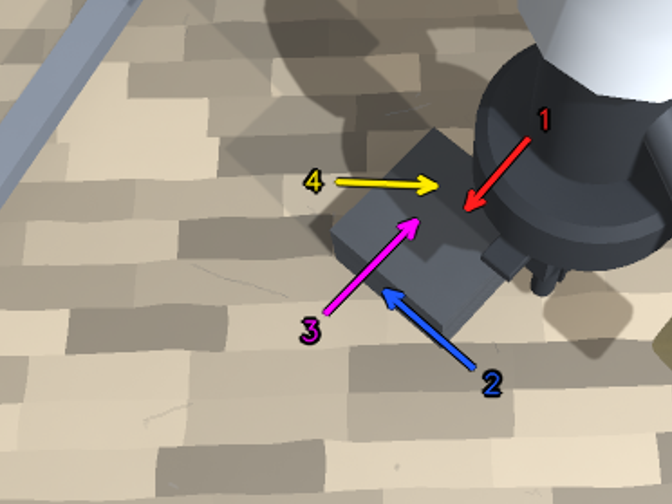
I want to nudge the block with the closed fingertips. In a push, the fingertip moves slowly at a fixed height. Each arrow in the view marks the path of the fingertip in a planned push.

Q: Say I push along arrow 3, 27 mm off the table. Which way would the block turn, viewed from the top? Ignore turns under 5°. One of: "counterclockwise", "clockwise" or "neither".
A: clockwise
